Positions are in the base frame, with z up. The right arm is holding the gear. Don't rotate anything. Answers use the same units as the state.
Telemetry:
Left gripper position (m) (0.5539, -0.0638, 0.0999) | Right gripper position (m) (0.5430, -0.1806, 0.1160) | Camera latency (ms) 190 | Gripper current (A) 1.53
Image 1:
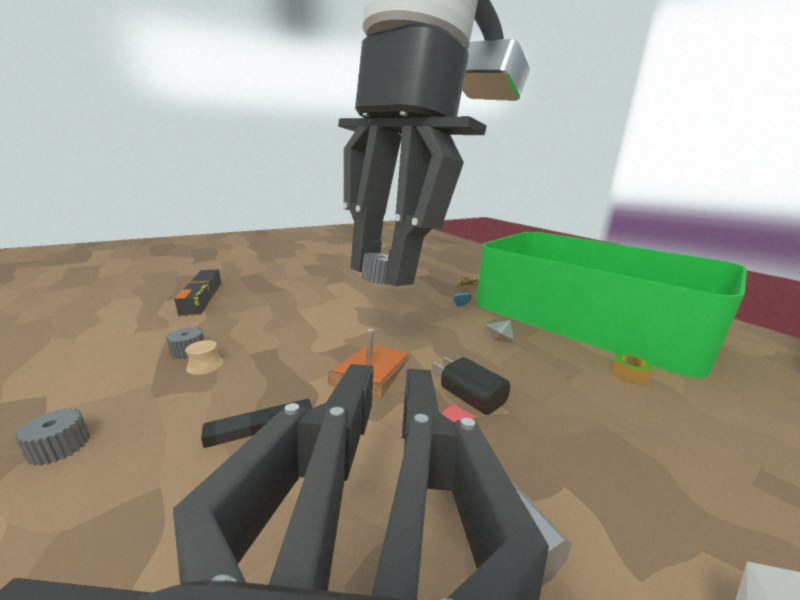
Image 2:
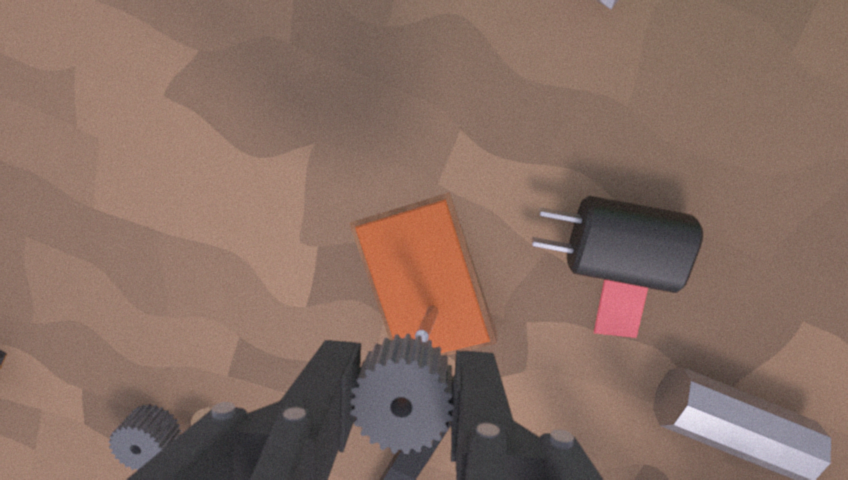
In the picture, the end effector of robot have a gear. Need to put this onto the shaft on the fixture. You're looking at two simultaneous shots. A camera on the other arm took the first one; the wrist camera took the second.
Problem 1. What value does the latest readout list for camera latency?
190 ms
